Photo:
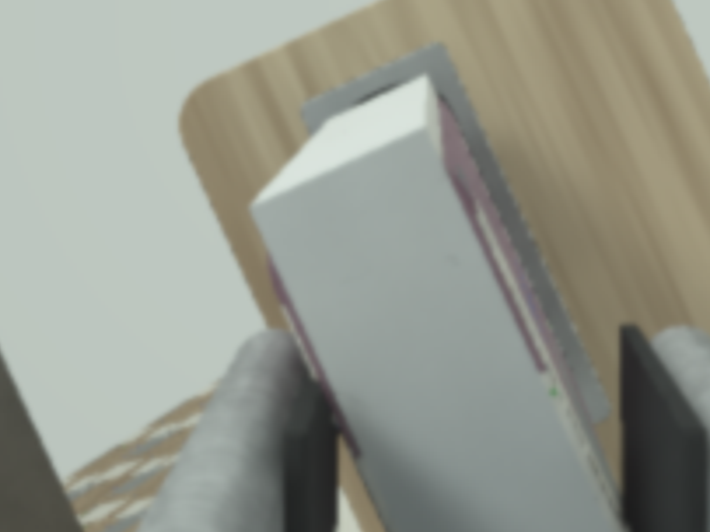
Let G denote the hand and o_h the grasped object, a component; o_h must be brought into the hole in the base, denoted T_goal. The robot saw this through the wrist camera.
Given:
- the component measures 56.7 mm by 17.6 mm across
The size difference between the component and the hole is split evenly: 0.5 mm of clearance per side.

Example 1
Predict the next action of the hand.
It's lined up and straight, so slide it straight in.
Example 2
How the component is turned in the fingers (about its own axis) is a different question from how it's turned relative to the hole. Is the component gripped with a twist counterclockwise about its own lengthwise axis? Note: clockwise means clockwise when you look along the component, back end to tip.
Yes
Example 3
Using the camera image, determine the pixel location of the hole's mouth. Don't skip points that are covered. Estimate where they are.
[455, 261]
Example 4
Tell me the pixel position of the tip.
[459, 274]
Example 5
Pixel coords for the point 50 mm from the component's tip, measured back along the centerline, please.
[467, 340]
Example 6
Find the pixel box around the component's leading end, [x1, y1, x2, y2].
[339, 90, 579, 458]
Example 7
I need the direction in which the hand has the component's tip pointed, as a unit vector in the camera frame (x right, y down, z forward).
[0.00, 0.00, 1.00]
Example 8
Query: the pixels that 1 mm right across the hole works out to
6.5
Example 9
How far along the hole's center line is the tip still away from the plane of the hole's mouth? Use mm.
Hard to tell from nearly end-on: about 7 to 35 mm. A look from the side would help.
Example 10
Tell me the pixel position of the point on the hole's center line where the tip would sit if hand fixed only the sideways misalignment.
[457, 275]
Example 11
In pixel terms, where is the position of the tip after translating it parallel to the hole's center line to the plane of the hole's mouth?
[458, 260]
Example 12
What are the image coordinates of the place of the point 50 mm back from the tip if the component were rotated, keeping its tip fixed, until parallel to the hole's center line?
[467, 340]
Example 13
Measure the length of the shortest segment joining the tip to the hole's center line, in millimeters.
0.4 mm
